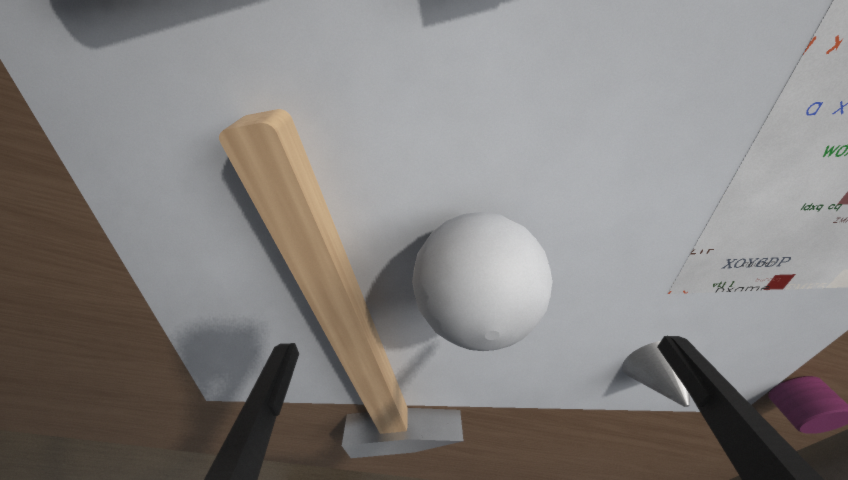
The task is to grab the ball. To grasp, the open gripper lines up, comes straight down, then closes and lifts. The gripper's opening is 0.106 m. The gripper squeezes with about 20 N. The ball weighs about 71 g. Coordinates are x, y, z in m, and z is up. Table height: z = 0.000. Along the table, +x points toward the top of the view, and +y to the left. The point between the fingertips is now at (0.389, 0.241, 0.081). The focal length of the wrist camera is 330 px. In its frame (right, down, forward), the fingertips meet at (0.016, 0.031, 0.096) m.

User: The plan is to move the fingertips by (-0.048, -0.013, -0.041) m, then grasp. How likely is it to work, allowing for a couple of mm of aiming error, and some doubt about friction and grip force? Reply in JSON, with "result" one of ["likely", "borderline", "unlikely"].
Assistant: {"result": "unlikely"}

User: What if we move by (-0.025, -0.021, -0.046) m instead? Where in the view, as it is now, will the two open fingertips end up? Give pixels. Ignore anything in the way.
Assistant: (386, 293) and (620, 289)

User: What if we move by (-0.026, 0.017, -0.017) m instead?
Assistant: (281, 351) and (560, 346)

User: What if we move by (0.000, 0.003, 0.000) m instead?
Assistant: (287, 347) and (649, 340)
